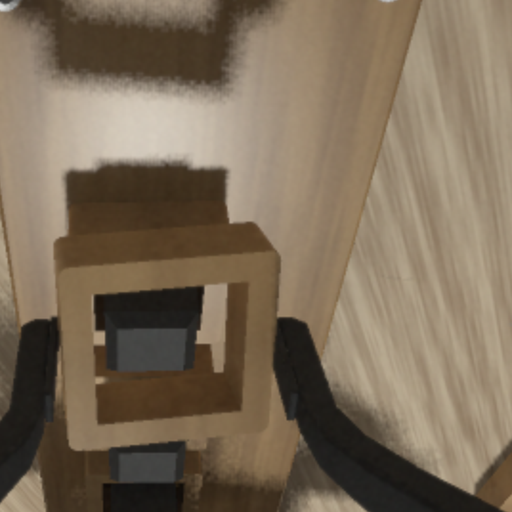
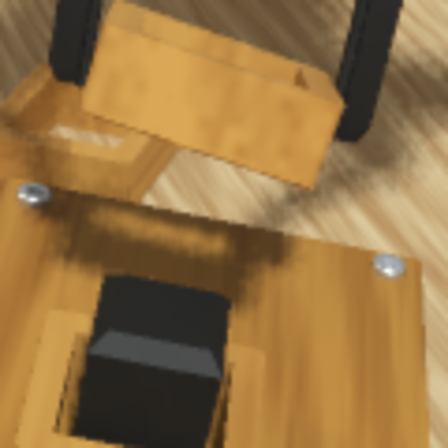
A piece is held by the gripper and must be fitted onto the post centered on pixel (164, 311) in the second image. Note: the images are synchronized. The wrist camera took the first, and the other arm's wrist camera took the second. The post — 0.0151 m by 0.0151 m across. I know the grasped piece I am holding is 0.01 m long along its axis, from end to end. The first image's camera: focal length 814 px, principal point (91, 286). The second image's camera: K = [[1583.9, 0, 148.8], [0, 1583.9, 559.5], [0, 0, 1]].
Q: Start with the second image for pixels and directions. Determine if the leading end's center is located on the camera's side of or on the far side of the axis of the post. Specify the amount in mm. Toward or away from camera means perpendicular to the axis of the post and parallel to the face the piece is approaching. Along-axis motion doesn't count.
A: Far side, 20.7 mm

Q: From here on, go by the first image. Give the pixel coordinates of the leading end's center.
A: (156, 319)

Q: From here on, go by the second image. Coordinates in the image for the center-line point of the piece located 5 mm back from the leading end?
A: (210, 88)

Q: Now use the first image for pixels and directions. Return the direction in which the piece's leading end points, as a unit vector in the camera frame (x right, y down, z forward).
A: [-0.11, -0.45, 0.88]

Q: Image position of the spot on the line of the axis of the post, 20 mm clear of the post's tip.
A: (156, 456)

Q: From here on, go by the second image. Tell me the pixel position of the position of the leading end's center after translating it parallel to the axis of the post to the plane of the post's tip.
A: (179, 212)

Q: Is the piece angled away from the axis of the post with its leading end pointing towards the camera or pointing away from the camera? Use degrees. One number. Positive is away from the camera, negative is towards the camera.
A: -20

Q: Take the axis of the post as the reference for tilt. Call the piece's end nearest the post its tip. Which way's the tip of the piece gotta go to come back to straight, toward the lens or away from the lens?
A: Away

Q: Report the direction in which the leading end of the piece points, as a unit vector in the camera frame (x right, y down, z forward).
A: [-0.31, 0.86, 0.40]

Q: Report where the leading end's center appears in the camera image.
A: (196, 131)

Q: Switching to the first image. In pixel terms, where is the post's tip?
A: (151, 350)

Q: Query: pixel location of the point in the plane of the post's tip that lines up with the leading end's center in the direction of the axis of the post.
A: (153, 262)

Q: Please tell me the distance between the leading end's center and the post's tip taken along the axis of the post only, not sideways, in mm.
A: 11.0 mm

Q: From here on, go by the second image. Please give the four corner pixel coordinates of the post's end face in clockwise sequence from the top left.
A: (121, 273), (216, 292), (209, 350), (109, 330)

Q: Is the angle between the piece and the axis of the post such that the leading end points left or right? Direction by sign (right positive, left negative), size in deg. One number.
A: -7

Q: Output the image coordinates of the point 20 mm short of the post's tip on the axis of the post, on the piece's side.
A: (197, 153)
